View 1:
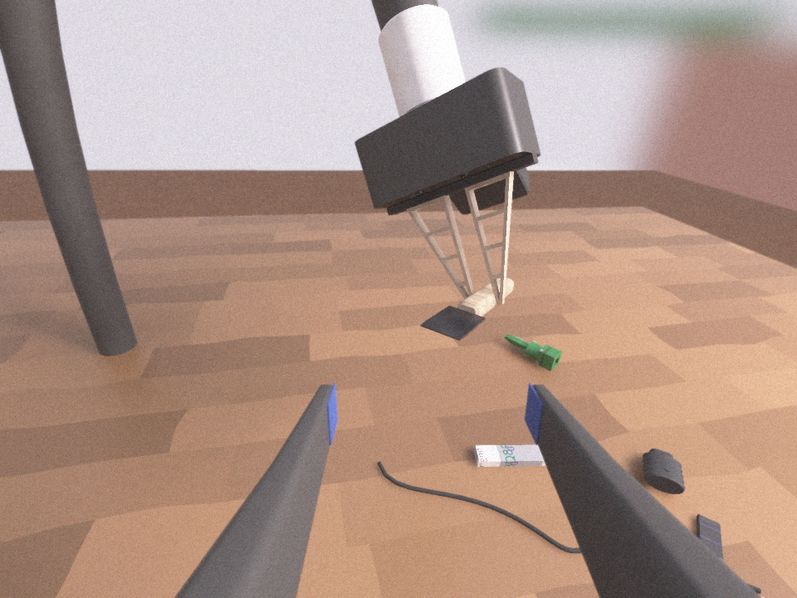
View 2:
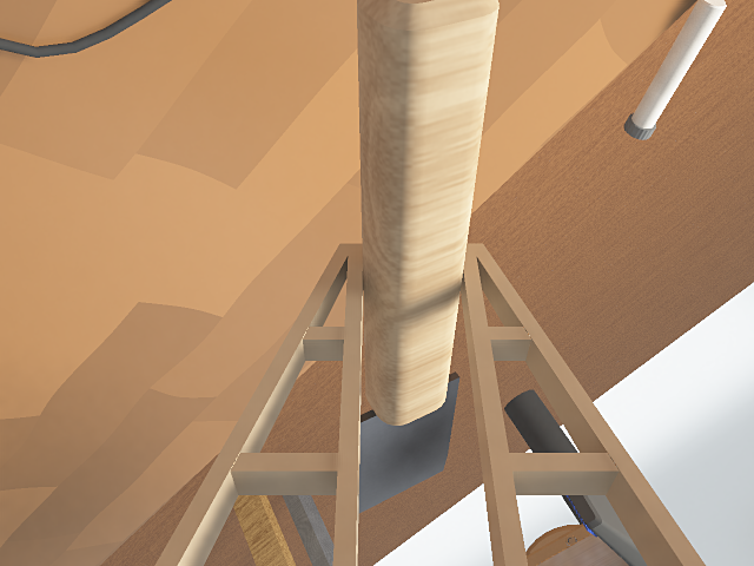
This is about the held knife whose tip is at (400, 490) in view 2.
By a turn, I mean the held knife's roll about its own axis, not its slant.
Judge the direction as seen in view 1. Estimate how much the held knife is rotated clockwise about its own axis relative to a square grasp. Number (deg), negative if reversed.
28

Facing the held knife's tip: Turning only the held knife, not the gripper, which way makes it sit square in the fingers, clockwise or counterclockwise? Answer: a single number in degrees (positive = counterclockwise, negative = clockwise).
28
